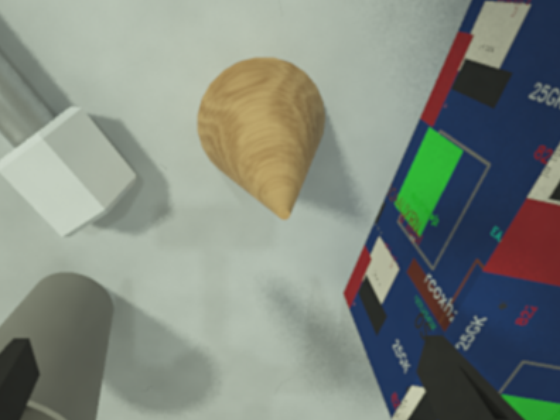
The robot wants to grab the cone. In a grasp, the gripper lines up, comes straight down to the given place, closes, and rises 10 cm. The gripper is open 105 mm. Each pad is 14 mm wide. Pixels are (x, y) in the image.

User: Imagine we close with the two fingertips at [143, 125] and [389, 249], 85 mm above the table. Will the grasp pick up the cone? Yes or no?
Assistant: Yes
